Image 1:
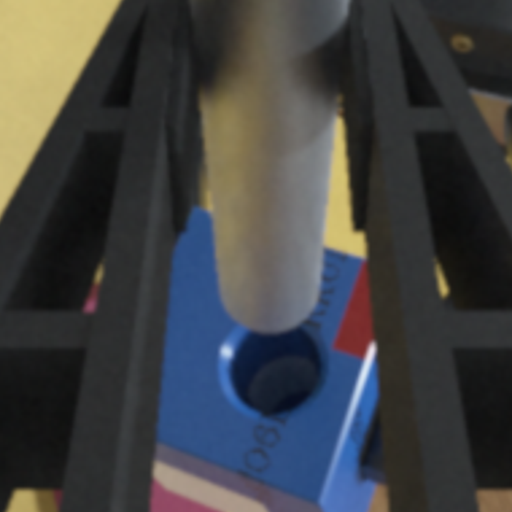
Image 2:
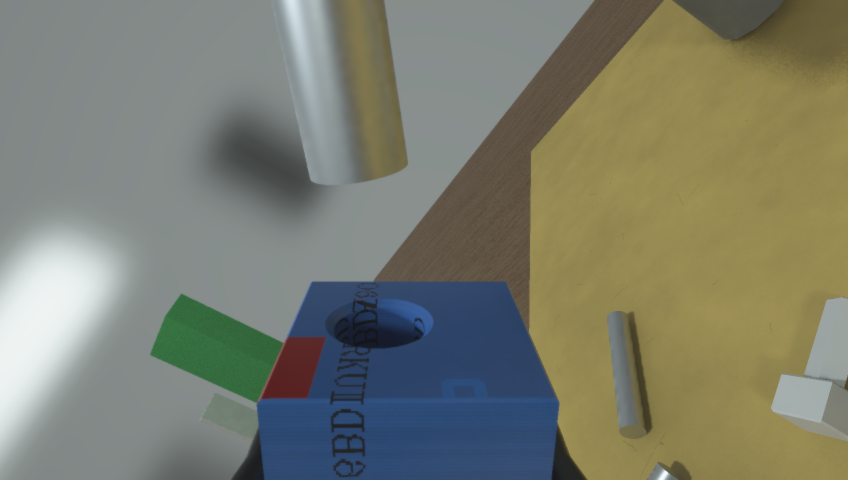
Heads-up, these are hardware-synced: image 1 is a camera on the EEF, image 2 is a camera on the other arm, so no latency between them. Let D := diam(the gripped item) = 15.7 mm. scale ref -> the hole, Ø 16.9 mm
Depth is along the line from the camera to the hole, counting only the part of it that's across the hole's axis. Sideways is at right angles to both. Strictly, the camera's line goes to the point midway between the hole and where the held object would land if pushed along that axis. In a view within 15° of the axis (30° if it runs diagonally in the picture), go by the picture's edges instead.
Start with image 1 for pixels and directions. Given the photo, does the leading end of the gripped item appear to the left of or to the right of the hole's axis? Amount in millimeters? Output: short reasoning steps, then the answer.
Leading end at (269, 283), hole at (273, 363)
Gap along the axis ≈ 28.9 mm
Pushed straight in, it lands at (294, 347)
Its miss has a component of 25.8 px to the right
Scale that way ≈ 5.65 px/mm
Offset = 25.8 / 5.65 = 4.6 mm
Answer: Right, 4.6 mm
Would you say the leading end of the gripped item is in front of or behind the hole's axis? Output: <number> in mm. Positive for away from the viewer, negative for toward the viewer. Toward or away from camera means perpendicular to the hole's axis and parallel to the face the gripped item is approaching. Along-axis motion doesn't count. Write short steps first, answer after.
Image 1: leading end at (269, 283), hole at (273, 363)
Image 2: leading end at (359, 169), hole at (379, 321)
Let g be the gap along the axis, d the offset away from image 1's camera, and s the offset to the right in image 1
s ≈ 4.6 mm
In image 1 it looks 10.9 mm out along the axis: 0.35 g + 0.94 d - 0.03 s = 10.9
In image 2 it looks 23.9 mm out along the axis: 0.89 g - 0.35 d - 0.3 s = 23.9
Solving: g = 28.8 mm, d = 1.0 mm
Answer: 1.0
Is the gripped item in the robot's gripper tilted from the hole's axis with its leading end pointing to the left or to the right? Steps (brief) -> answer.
Leading end at (269, 283)
50 mm back along its center line: (269, 113)
If it were straight, that would be at (203, 115)
The difference has a component of 61.1 px to the right
At about 8.55 px/mm, that's 61.1 / 8.55 = 7.1 mm
Its back end leans asin(7.1 / 50) = 8° that way, so its leading end points to the left
Answer: Left
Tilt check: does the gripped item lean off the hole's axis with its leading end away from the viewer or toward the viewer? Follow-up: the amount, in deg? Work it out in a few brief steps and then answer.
Leading end at (269, 283)
50 mm back along its center line: (269, 113)
If it were straight, that would be at (203, 115)
The difference has a component of 21.8 px toward the viewer
At about 7.13 px/mm, that's 21.8 / 7.13 = 3.1 mm
Its back end leans asin(3.1 / 50) = 4° that way, so its leading end points away from the viewer
Answer: Away, 4°
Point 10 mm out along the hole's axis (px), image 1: (264, 344)
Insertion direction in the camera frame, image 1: [0.16, 0.59, 0.79]
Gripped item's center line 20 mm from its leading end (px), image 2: (335, 36)
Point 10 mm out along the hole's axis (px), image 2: (378, 270)
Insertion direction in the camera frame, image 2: [-0.01, 0.95, 0.32]
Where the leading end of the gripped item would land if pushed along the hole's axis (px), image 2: (363, 331)
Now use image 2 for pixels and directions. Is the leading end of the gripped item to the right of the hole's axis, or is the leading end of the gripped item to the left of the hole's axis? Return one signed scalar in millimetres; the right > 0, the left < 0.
-2.9
